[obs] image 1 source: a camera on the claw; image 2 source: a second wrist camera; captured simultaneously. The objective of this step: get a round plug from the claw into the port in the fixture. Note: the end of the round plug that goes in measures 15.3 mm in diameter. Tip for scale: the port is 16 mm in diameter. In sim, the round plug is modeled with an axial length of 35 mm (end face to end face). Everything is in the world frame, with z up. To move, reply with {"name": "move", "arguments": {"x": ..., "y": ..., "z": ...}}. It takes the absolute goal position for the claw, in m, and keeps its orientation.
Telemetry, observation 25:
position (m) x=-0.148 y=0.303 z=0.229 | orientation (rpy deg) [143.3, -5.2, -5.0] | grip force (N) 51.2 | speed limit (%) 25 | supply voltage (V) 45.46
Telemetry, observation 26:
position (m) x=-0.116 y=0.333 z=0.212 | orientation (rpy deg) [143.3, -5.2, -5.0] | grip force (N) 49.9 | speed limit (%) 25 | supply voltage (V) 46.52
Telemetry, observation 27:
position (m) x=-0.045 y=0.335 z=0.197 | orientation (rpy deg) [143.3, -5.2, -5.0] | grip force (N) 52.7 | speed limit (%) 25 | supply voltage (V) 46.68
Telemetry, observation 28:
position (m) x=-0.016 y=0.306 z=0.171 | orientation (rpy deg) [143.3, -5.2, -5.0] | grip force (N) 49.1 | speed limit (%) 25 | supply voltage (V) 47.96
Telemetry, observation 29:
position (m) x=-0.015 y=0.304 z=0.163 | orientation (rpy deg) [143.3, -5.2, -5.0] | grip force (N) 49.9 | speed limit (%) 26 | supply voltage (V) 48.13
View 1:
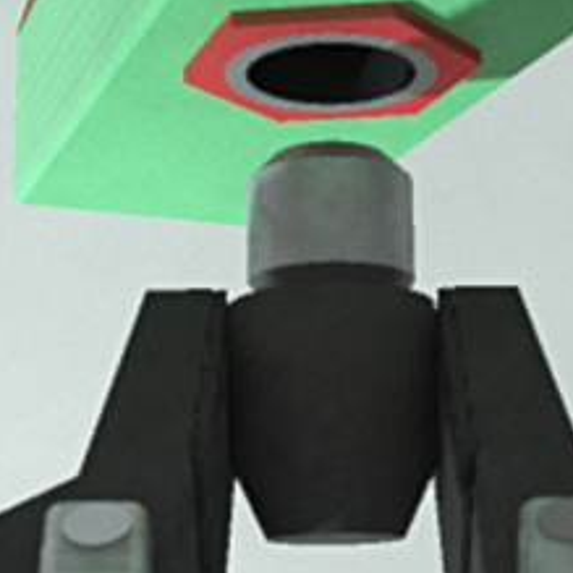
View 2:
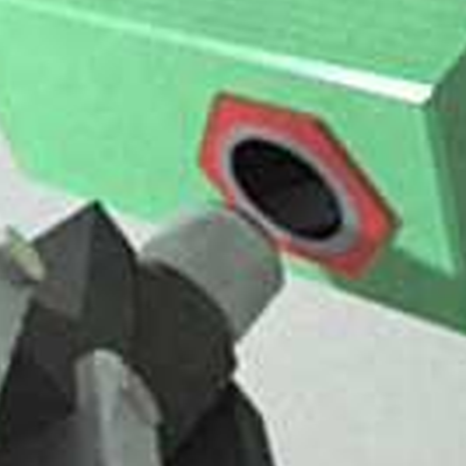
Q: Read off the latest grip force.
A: 49.9 N
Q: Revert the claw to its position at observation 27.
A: {"name": "move", "arguments": {"x": -0.045, "y": 0.335, "z": 0.197}}
